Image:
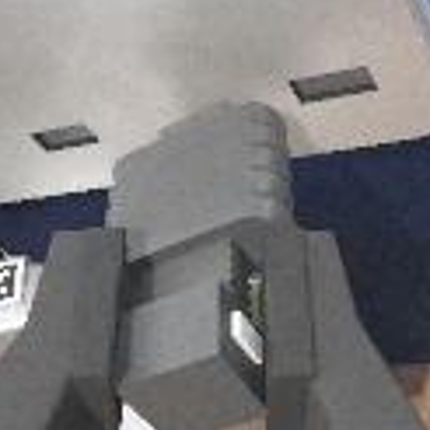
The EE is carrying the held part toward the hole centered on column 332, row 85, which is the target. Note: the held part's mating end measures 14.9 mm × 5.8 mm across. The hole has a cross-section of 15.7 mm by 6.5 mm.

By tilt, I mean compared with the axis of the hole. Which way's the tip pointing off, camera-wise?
Away from the camera.

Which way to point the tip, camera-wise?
Toward the camera.

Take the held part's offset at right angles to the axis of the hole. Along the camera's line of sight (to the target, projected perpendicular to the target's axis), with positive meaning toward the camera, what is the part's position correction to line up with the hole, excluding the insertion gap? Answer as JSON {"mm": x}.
{"mm": 17.5}

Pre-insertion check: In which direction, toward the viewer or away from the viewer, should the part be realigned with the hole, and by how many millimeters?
Toward the viewer, 17.5 mm

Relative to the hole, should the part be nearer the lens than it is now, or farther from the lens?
Nearer

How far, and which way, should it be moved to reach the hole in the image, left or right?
23.2 mm right

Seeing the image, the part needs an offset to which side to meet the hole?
The right

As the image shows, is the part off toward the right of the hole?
No

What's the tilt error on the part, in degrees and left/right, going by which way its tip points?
10° left

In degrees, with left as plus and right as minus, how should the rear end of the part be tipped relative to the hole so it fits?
+10°

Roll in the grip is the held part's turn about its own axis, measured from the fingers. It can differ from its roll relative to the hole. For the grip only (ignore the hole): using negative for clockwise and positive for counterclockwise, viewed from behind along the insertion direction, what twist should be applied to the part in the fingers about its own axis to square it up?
-29°

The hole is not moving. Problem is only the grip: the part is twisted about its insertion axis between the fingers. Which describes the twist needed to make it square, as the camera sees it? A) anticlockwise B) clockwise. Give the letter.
B

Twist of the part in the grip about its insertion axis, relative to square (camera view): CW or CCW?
CCW
